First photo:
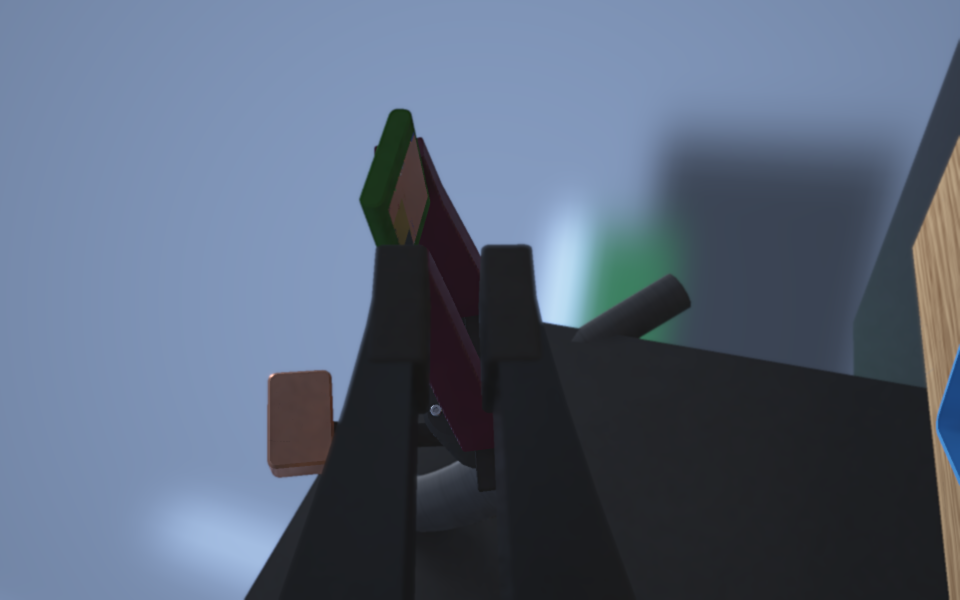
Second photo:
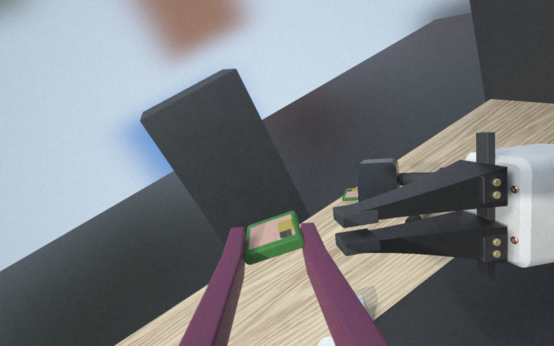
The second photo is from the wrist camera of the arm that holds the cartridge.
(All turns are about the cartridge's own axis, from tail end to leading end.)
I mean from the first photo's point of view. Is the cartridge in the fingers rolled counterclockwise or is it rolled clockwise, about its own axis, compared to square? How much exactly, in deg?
clockwise, 16 degrees

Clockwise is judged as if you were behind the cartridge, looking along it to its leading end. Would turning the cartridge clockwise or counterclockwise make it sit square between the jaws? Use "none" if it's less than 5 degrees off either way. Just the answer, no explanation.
clockwise

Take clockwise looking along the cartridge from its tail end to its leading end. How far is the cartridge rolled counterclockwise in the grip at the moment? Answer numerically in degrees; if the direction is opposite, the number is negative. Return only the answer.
16
